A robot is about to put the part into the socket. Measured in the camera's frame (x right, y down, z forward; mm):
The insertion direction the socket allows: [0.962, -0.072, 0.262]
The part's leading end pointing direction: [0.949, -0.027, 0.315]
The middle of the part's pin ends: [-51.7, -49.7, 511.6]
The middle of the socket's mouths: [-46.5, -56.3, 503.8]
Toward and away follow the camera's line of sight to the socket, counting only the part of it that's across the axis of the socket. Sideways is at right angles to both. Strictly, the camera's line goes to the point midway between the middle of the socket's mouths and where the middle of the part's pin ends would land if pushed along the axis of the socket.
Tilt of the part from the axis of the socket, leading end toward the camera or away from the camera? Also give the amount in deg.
3° away
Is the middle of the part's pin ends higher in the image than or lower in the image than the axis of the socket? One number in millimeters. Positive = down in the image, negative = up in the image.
7
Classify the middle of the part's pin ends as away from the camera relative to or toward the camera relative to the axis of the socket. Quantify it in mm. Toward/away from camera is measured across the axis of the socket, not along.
8 mm away
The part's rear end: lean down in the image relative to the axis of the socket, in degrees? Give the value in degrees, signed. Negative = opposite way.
-3
